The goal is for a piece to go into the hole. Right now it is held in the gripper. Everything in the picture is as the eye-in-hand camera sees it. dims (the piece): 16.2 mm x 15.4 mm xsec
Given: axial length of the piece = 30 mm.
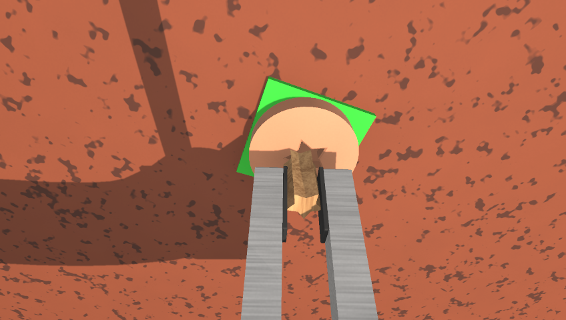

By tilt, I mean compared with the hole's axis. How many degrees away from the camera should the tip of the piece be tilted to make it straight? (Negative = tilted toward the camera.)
5°
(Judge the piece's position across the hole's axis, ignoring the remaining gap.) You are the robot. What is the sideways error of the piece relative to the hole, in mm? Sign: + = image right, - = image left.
-3.7 mm
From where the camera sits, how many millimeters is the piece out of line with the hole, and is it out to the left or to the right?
3.7 mm, to the left
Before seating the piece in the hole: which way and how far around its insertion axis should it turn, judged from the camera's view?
clockwise 18°
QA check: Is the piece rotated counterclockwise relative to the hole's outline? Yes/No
Yes
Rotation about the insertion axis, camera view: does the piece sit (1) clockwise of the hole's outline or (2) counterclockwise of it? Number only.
2
